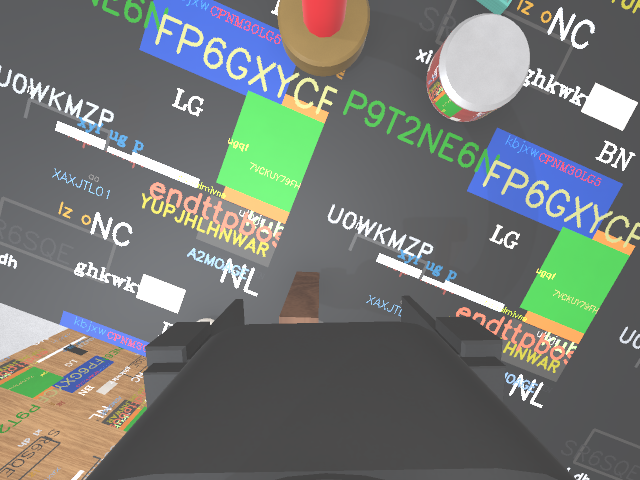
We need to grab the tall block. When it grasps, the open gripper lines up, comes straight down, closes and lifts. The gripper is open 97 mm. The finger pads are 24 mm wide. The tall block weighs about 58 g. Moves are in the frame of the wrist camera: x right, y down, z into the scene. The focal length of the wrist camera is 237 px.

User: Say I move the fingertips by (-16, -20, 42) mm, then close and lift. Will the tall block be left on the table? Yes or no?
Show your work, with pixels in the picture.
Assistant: Open fingertips: (241, 274) and (362, 272)
Their height above the table: 87 mm
Way in: clear.
Between the pads: nothing. They close 9 mm to the side of it.
Answer: Yes

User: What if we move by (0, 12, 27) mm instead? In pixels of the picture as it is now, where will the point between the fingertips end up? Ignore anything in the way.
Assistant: (322, 319)

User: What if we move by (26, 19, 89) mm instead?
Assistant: (347, 305)

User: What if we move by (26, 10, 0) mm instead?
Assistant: (364, 331)

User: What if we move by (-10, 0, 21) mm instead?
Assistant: (308, 305)

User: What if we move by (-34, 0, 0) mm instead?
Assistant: (267, 315)

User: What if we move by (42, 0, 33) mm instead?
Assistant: (376, 301)

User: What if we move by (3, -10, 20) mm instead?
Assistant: (326, 292)

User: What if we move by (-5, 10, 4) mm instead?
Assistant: (315, 327)
